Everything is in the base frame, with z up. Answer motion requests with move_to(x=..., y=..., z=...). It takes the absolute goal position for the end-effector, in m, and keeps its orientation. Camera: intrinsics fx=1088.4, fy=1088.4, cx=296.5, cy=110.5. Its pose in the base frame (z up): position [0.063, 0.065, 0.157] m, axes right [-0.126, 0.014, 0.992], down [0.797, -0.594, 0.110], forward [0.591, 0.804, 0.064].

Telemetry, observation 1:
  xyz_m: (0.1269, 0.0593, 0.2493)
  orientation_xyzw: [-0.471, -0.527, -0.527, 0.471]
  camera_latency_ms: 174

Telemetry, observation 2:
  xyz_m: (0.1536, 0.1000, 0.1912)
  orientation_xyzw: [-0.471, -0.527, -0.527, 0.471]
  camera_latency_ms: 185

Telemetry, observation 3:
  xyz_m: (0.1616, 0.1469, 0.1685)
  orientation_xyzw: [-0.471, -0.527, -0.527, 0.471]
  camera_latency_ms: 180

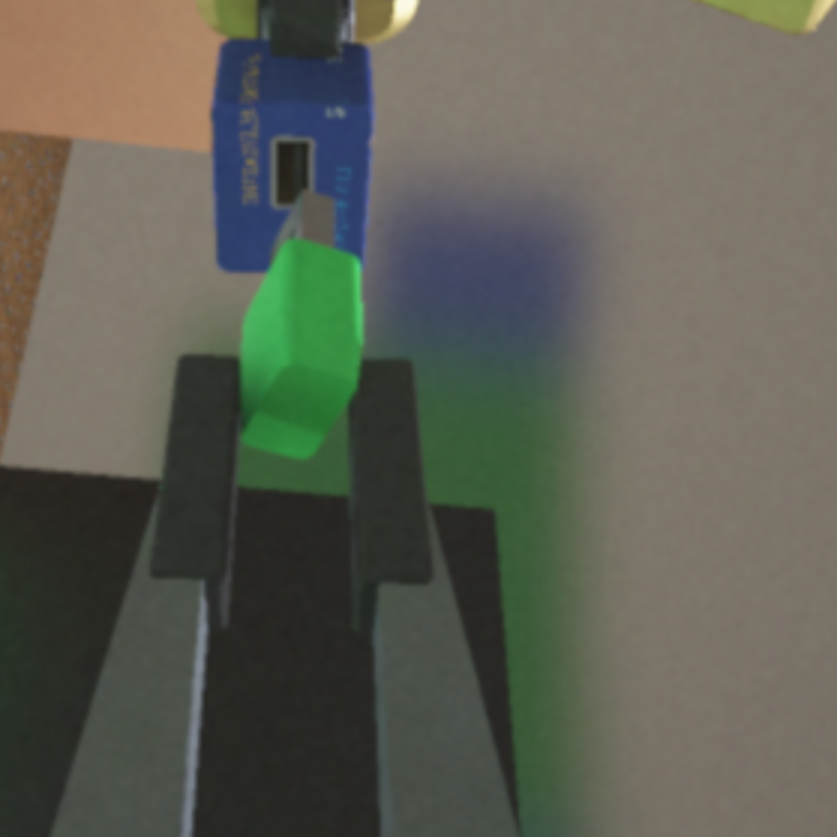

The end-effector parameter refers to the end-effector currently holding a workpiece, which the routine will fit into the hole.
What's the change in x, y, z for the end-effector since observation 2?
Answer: (0.0080, 0.0469, -0.0227)
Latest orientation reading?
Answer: [-0.471, -0.527, -0.527, 0.471]
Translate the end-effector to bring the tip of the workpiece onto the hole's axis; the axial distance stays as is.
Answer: move_to(x=0.1662, y=0.1469, z=0.1675)
